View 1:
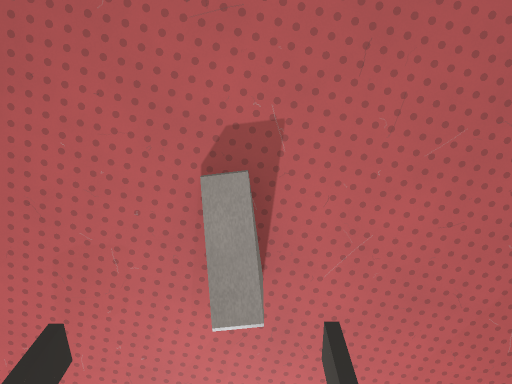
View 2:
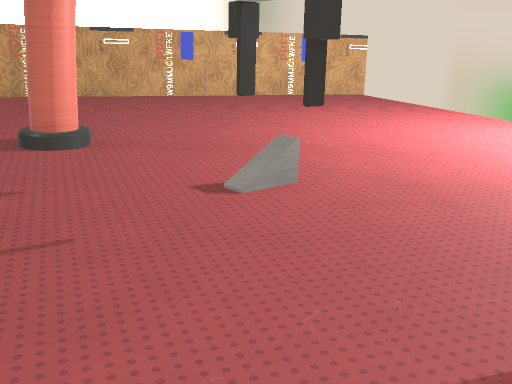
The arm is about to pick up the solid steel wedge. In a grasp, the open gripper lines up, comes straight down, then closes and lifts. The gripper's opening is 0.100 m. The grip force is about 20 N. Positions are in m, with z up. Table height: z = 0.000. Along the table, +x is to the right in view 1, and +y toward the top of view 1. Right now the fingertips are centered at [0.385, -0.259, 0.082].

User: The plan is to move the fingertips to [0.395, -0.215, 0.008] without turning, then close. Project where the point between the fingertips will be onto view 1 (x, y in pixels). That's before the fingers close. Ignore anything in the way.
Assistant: [230, 174]

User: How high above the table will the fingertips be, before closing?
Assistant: 0.008 m

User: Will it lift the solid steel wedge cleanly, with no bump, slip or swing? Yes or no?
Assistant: No

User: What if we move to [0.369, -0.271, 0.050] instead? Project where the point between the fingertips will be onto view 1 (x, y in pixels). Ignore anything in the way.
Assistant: [174, 309]

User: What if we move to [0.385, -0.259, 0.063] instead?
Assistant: [202, 307]
